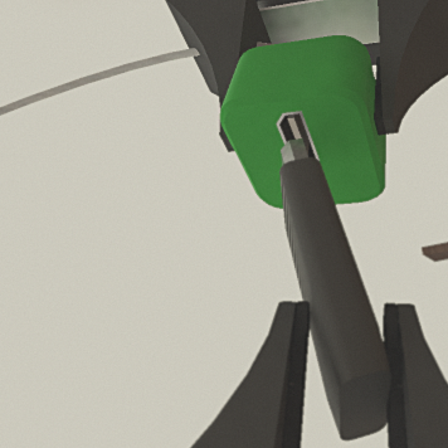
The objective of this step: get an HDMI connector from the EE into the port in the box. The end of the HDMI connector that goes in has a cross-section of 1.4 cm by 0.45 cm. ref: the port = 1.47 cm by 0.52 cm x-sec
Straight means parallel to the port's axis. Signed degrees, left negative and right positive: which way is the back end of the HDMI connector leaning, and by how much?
+18°
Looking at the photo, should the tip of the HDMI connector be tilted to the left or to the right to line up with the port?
To the right.
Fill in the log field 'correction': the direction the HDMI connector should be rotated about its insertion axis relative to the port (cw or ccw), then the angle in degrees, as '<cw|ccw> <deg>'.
ccw 13
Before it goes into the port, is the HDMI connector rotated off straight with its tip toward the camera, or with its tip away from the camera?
It's rotated with its tip away from the camera.
